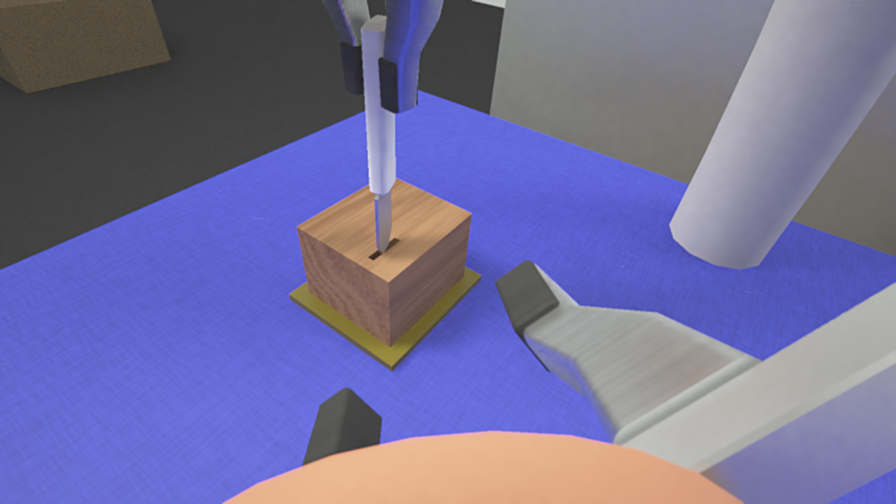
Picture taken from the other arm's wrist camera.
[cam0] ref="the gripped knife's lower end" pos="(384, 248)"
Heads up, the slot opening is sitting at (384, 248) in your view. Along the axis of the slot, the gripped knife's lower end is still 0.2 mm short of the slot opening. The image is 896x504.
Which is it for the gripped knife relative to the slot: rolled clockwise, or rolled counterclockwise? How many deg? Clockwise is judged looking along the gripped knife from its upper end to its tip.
counterclockwise, 22°

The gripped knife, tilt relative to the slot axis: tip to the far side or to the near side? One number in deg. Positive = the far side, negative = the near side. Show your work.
Tip at (384, 248)
50 mm back along its center line: (382, 159)
If it were straight, that would be at (382, 159)
The difference has a component of 0.0 px to the far side
At about 1.2 px/mm, that's 0.0 / 1.2 = 0.0 mm
Its upper end leans asin(0.0 / 50) = 0° that way
Answer: 0

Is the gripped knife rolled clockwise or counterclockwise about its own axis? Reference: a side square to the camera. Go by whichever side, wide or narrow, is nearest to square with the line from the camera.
clockwise

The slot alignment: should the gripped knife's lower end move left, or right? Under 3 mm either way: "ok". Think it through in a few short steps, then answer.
Tip at (384, 248), slot at (384, 248)
Gap along the axis ≈ 0.2 mm
Pushed straight in, it lands at (384, 249)
Its miss has a component of 0.4 px right
Scale that way ≈ 2.03 px/mm
Offset = 0.4 / 2.03 = 0.2 mm
Answer: ok

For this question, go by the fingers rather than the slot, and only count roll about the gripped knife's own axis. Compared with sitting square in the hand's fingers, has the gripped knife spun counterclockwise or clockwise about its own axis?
counterclockwise

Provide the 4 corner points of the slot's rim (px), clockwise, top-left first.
(367, 257), (394, 237), (400, 240), (373, 260)

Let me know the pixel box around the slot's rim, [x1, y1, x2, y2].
[367, 237, 400, 260]

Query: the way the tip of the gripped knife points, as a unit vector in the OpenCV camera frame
[-0.07, 0.75, 0.66]

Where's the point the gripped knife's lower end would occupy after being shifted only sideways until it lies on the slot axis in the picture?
(384, 248)
